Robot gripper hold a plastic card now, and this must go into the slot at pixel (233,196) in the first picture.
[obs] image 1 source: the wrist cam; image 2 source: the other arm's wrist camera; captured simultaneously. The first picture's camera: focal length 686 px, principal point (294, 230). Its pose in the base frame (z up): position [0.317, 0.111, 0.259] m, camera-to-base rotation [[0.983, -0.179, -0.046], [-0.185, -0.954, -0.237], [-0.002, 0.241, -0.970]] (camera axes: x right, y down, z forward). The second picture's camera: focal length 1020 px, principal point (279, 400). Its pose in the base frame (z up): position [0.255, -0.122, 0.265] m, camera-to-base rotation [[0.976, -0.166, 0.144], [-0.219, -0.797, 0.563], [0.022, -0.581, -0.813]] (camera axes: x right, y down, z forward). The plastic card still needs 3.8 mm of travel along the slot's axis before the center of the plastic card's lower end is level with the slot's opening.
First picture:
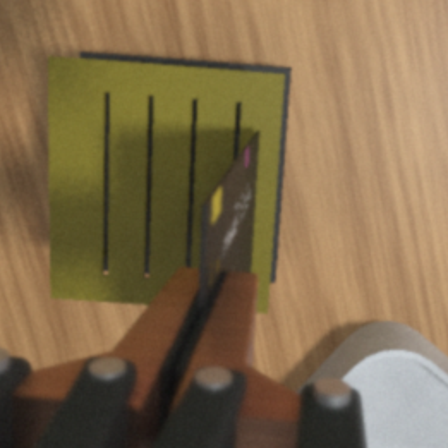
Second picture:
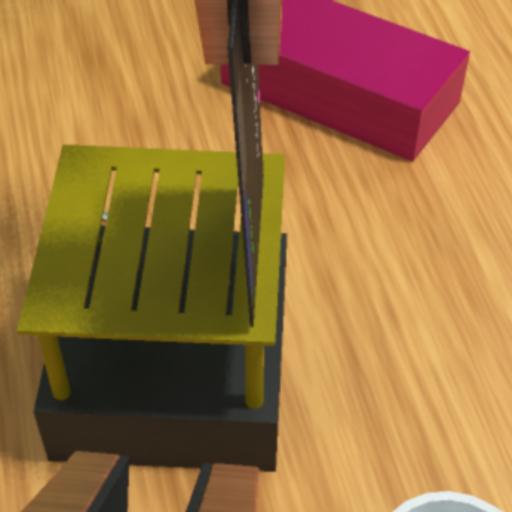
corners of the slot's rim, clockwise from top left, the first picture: (235, 104), (241, 104), (231, 283), (226, 282)
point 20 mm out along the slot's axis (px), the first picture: (226, 211)

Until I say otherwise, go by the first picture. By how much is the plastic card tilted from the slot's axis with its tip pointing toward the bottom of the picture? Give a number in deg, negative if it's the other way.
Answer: -2

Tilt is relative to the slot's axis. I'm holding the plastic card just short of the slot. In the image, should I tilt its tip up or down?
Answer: Down
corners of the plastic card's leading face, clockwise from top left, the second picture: (260, 179), (263, 179), (253, 323), (250, 323)
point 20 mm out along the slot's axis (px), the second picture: (234, 185)
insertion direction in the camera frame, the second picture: [-0.02, 0.58, 0.81]
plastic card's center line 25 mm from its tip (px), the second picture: (253, 180)
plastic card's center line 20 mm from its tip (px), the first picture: (244, 243)
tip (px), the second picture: (257, 248)
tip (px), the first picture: (252, 222)
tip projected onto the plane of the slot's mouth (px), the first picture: (253, 219)

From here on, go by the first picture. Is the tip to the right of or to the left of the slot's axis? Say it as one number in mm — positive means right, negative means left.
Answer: +5.8

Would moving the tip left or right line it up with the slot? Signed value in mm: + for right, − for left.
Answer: -5.8

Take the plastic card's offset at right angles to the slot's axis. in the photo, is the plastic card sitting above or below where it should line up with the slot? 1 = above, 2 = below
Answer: 2
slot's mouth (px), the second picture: (235, 239)

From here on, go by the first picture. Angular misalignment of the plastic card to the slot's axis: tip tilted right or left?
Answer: right

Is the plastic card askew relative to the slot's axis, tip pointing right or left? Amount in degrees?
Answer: 3 deg right
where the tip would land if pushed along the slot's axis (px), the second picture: (257, 257)
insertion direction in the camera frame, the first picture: [0.00, -0.24, 0.97]
